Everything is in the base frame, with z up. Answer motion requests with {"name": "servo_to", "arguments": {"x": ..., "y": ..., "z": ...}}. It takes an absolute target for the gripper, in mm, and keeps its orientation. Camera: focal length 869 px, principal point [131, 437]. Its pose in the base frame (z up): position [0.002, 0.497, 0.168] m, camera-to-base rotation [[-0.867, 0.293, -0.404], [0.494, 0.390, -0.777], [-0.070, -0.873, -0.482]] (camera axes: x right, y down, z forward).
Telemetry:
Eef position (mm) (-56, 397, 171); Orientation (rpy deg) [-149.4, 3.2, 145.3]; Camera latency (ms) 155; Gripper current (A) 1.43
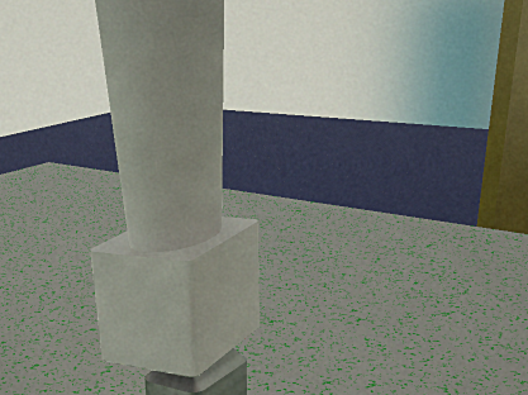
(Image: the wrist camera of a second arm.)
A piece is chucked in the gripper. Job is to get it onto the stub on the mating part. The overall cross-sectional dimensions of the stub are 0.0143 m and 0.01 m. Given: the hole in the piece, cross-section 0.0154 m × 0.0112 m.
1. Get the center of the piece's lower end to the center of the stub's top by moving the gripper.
{"name": "servo_to", "arguments": {"x": -58, "y": 398, "z": 169}}
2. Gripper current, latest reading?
1.43 A
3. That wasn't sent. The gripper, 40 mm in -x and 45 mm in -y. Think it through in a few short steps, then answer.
Now at (-56, 397, 171)
Move by (-40, -45, 0)
x: -56 - 40 = -96
y: 397 - 45 = 352
z: 171 + 0 = 171
Final answer: {"name": "servo_to", "arguments": {"x": -96, "y": 352, "z": 171}}
